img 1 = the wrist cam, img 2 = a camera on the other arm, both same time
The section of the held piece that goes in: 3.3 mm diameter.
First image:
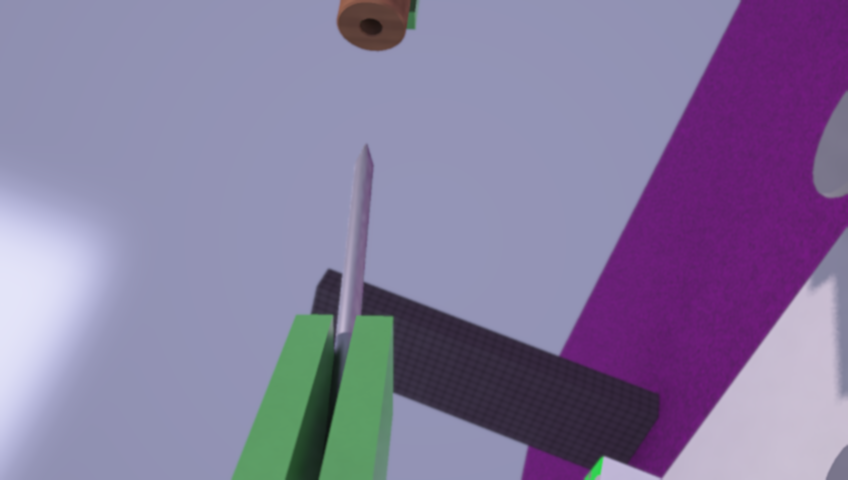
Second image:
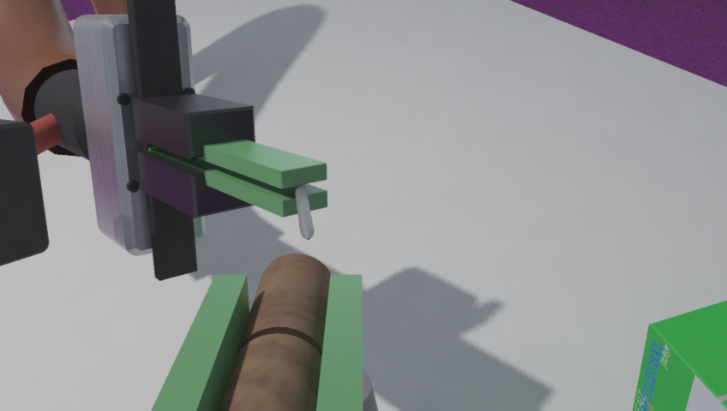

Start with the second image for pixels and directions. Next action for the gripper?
Swing the held piece's rear end 7° to the right and 5° toward the viewer, pivoting on its tip. Shift the held piece 2.8 mm toward the viewer. Then guide it straight in.
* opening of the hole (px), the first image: x=371, y=27
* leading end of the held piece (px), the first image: x=366, y=144
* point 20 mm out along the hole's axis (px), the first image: x=356, y=108
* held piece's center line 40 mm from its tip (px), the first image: x=346, y=347
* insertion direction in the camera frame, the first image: [0.09, -0.86, 0.49]
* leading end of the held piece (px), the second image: x=308, y=239
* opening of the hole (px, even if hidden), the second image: x=297, y=286
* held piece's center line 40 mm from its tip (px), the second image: x=300, y=191
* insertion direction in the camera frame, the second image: [0.00, 0.35, -0.94]
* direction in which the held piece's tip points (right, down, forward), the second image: [0.13, 0.28, -0.95]
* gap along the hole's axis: 27.9 mm
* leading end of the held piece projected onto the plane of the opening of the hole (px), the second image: x=296, y=299
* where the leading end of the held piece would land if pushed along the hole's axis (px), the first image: x=385, y=27
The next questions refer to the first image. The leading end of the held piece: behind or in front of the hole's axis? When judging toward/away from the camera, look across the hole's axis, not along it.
in front
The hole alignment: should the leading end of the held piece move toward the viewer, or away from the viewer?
away
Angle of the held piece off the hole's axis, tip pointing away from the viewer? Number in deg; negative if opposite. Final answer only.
8
